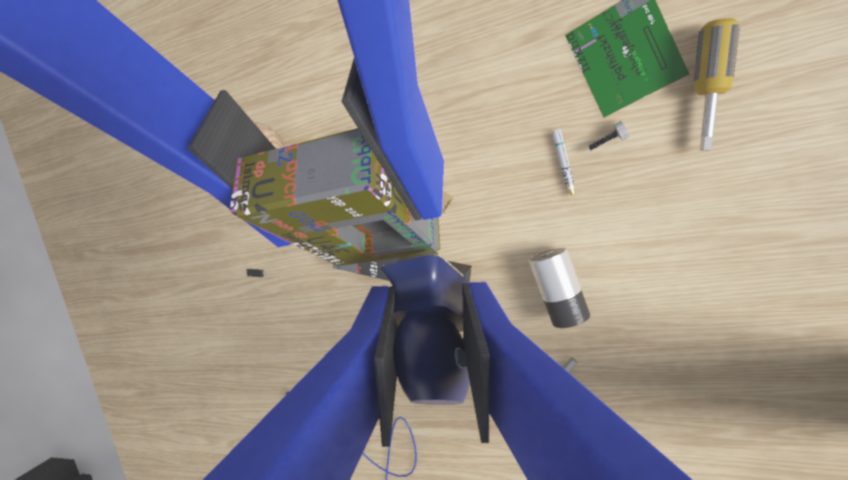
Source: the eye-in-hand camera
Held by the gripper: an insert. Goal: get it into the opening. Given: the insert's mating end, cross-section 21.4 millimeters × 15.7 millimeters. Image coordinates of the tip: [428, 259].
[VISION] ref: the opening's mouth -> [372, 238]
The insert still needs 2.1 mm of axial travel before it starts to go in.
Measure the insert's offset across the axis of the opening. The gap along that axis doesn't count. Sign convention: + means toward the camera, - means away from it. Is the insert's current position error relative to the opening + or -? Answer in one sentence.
The error is -.
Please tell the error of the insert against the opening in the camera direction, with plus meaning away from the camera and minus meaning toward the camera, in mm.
+14.2 mm
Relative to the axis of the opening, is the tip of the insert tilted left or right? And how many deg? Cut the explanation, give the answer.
left, 1°
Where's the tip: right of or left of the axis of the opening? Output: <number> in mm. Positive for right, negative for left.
16.8
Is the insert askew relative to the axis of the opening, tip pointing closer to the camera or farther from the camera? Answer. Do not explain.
farther
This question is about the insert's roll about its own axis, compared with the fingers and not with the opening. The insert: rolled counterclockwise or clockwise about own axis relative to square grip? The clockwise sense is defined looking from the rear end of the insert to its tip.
counterclockwise
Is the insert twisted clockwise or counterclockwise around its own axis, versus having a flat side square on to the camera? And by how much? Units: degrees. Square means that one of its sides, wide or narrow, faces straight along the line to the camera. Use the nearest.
counterclockwise, 22°
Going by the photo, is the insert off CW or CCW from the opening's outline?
It's off 5° CCW.
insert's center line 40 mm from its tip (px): [437, 389]
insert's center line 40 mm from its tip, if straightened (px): [433, 390]
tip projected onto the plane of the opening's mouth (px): [427, 253]
